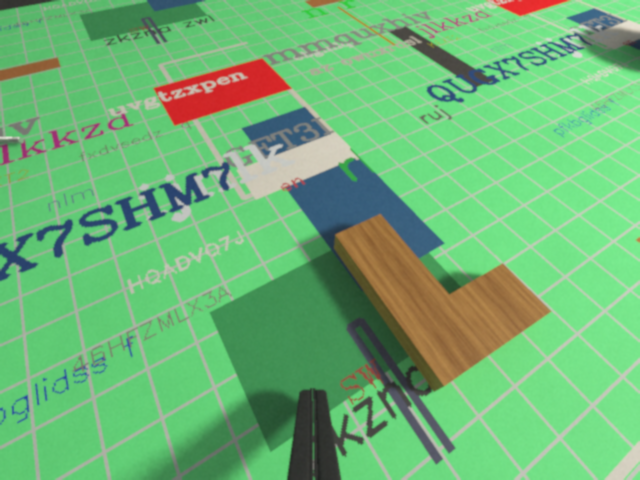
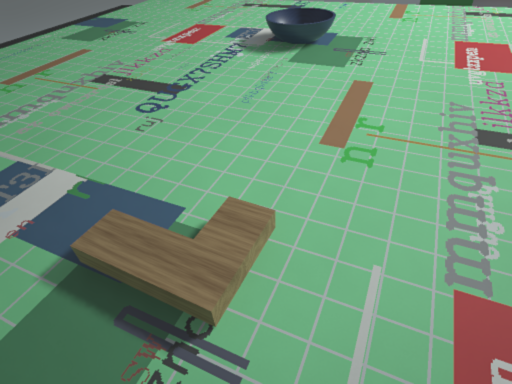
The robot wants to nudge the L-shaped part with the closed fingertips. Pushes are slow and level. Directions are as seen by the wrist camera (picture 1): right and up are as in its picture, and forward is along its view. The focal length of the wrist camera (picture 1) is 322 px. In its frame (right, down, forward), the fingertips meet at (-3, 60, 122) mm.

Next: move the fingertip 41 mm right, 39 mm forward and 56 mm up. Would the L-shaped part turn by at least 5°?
Yes

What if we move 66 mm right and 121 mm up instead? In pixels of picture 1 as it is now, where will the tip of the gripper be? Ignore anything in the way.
(487, 78)

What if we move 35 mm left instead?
(221, 396)
